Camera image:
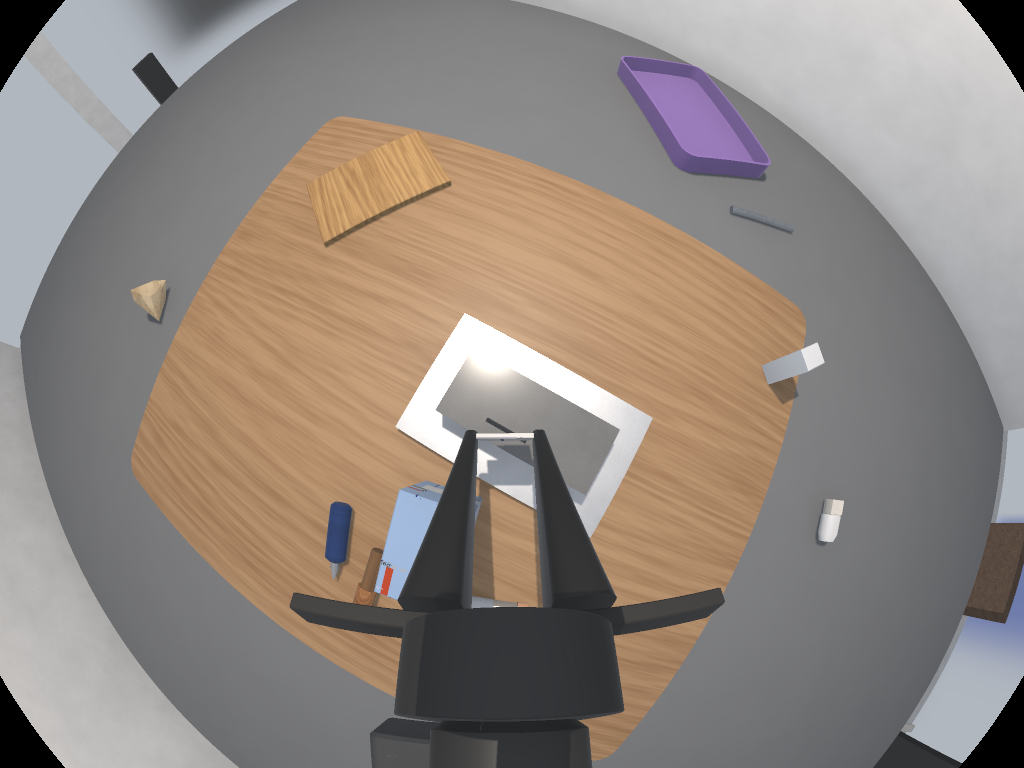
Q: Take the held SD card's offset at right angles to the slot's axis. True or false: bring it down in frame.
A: False
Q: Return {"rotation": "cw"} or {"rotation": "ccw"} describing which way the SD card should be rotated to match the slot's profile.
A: {"rotation": "cw"}
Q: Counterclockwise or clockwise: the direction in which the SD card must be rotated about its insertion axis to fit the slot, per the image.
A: clockwise
